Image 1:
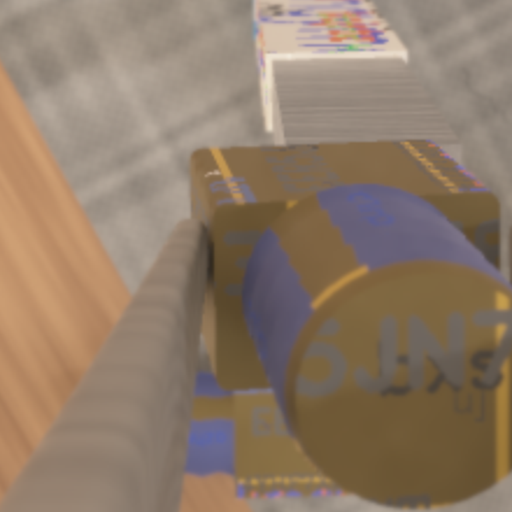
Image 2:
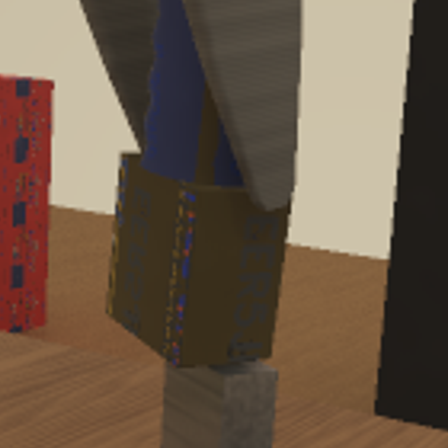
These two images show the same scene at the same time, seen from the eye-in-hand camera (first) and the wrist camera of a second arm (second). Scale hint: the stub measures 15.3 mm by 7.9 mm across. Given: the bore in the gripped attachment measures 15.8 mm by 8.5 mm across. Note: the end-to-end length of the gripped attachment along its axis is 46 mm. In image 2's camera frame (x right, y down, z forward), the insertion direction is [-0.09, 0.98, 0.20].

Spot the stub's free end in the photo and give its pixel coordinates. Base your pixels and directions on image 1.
(374, 191)

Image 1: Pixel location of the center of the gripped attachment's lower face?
(315, 223)

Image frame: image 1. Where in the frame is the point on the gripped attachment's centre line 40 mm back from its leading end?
(405, 363)

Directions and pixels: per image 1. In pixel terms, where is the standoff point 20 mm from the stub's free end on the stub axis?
(396, 247)

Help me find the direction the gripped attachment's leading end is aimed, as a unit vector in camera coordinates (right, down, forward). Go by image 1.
[-0.17, -0.12, 0.98]

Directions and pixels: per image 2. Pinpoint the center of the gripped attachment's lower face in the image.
(186, 335)

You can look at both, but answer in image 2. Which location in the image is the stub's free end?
(220, 357)

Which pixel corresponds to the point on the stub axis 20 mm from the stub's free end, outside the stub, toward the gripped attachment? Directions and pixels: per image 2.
(231, 204)

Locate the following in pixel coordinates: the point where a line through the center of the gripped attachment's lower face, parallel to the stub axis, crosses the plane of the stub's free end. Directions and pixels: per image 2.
(185, 348)

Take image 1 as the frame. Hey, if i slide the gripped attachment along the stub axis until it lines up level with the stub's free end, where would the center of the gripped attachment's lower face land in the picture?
(314, 219)

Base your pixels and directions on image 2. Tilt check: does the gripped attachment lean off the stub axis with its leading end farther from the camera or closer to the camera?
farther

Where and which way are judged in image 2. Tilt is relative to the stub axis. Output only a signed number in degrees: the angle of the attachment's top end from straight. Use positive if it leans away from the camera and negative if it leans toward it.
-5

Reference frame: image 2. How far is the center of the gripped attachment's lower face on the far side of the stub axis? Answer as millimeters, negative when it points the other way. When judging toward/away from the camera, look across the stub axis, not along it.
+3.4

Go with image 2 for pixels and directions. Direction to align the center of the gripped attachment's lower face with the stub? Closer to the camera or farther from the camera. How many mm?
closer, 3.4 mm

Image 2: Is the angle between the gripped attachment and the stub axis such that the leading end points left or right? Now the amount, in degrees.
left, 3 deg
